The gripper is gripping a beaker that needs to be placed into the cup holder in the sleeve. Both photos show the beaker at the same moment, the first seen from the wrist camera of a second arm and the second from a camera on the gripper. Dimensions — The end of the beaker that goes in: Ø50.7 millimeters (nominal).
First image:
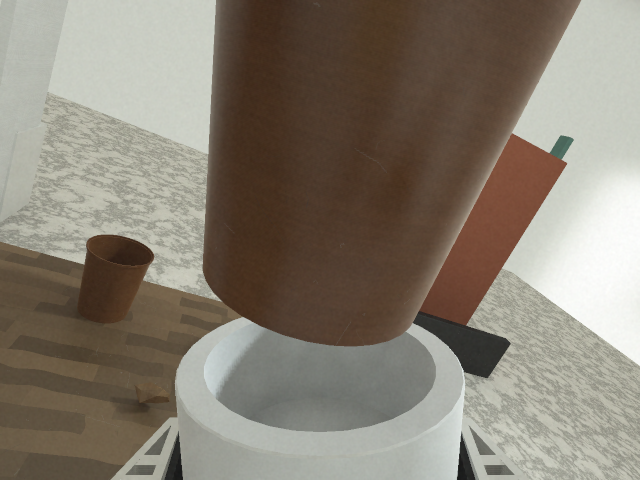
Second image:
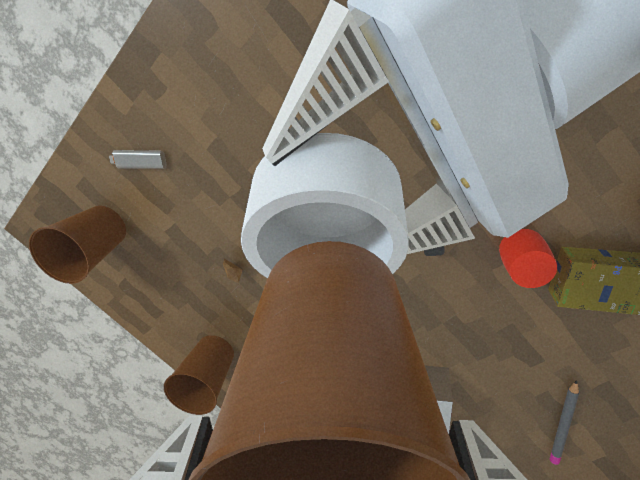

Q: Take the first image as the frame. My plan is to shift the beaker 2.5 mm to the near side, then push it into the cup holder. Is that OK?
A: No. That move goes the wrong way. Tilt the beaker's rear end 14° left and 10° to the far side, pivoting on its tip. Move the beaker 2.5 mm to the far side. Then slide it straight in.
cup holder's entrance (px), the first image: [320, 356]
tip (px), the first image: [312, 276]
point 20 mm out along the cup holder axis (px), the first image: [320, 281]
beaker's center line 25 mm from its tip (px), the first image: [339, 176]
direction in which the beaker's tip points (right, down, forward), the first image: [-0.24, 0.90, 0.37]
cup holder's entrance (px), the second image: [324, 250]
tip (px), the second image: [330, 295]
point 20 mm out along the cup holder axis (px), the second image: [322, 290]
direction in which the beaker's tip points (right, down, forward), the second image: [0.03, -0.55, 0.83]
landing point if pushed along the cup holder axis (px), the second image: [331, 250]
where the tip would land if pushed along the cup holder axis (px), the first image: [312, 361]
